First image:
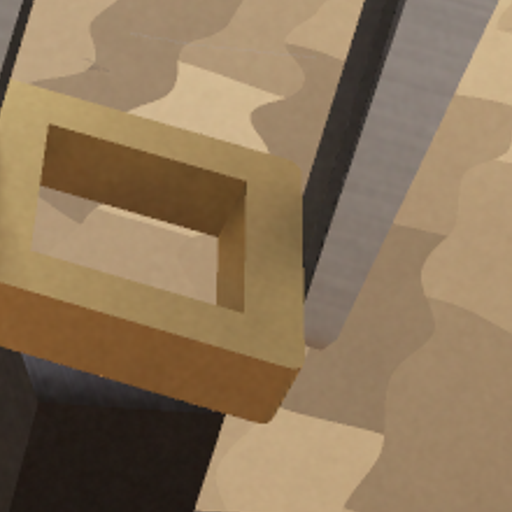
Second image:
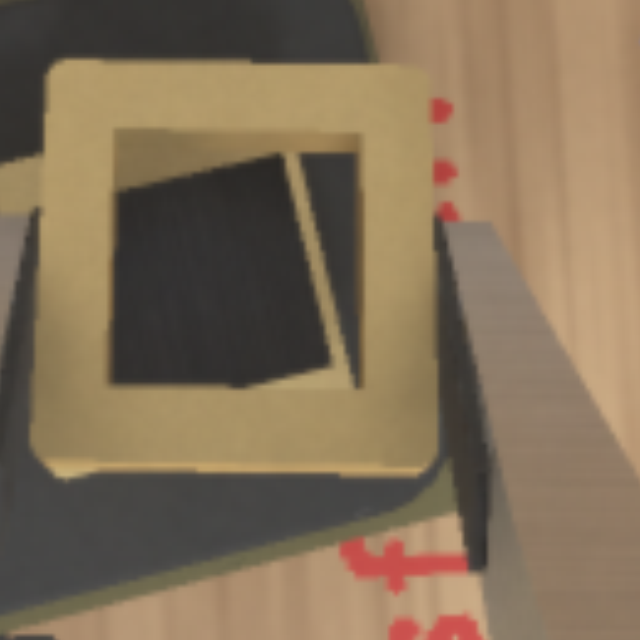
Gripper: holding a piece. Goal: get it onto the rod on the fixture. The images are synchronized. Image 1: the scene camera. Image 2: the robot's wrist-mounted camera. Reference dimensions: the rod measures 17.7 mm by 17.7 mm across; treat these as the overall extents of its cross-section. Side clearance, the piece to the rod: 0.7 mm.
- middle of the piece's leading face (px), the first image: x=115, y=272
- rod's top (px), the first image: x=109, y=351
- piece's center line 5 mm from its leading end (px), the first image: x=133, y=232
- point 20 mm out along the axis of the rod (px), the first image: x=160, y=171
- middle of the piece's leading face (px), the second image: x=235, y=272
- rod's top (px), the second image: x=204, y=283
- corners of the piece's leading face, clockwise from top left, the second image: x=54, y=82, x=421, y=88, x=430, y=475, x=36, y=468
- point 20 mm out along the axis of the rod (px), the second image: x=230, y=281
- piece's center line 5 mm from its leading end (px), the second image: x=236, y=261
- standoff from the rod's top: 9.2 mm
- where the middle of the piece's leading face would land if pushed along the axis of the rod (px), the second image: x=223, y=273
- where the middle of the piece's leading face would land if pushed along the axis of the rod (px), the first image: x=93, y=353

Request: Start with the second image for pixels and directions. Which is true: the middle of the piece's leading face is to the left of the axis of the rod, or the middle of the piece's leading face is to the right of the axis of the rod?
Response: right

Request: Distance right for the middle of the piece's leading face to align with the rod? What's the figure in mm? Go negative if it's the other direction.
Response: -1.6

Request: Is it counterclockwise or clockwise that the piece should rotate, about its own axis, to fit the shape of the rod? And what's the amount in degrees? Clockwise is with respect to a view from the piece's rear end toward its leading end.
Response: 15° counterclockwise

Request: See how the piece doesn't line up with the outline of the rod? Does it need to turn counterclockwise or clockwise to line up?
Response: counterclockwise

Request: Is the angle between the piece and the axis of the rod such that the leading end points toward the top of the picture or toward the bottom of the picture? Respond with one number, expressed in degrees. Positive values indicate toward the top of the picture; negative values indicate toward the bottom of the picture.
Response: -9

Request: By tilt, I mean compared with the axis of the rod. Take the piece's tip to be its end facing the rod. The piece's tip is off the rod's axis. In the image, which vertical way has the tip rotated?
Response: Down

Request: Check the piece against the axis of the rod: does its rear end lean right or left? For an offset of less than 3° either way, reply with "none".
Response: left

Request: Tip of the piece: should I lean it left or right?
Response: Left.

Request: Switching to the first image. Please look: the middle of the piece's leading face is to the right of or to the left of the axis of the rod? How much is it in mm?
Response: 1.4 mm left

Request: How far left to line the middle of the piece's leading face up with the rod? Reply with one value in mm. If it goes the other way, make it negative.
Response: -1.4
